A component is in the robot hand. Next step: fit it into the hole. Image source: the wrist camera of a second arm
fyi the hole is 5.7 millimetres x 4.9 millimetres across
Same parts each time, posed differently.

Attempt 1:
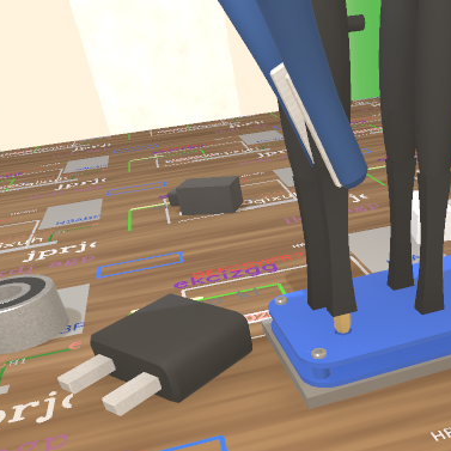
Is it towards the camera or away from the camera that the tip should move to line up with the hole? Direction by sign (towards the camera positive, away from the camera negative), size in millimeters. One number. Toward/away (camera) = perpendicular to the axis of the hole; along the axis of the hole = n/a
0.0
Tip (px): (343, 330)
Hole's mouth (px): (343, 331)
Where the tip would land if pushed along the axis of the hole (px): (343, 331)

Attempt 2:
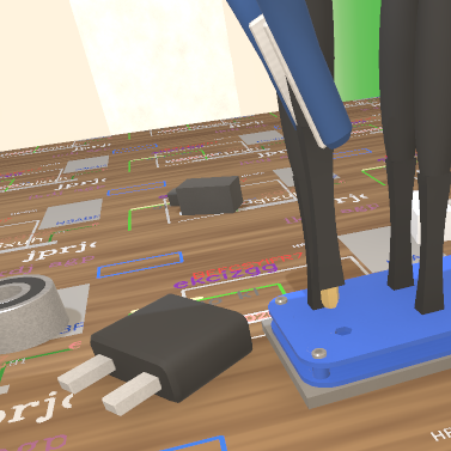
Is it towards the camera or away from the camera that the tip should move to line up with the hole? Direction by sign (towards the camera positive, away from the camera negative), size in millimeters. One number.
-1.1
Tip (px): (331, 306)
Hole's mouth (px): (343, 331)
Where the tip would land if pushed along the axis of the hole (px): (333, 333)

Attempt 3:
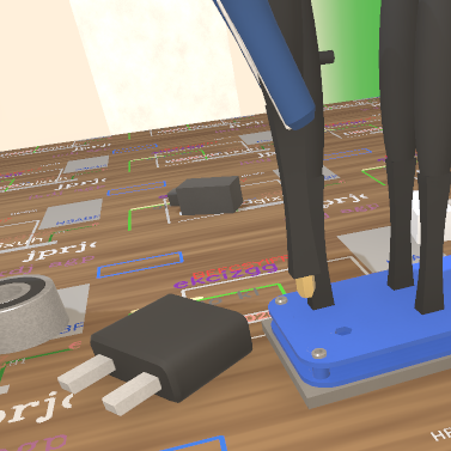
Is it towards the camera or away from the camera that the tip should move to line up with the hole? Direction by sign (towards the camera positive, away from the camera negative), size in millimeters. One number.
-2.9
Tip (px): (307, 295)
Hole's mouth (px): (343, 331)
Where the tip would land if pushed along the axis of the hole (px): (312, 338)

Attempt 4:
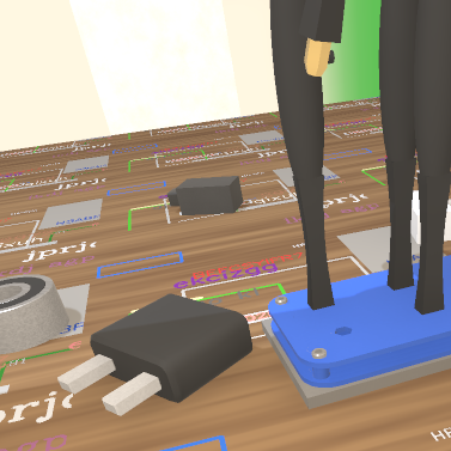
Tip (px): (313, 74)
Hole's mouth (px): (343, 331)
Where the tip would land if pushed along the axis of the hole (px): (335, 331)

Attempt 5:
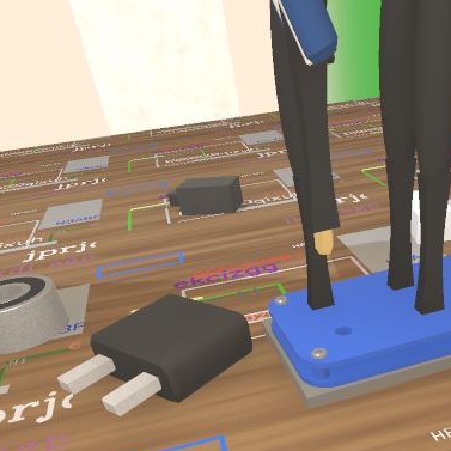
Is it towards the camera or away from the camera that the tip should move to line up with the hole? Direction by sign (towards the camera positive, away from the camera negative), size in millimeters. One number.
-1.3
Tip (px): (325, 252)
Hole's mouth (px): (343, 331)
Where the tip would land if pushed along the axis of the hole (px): (332, 334)
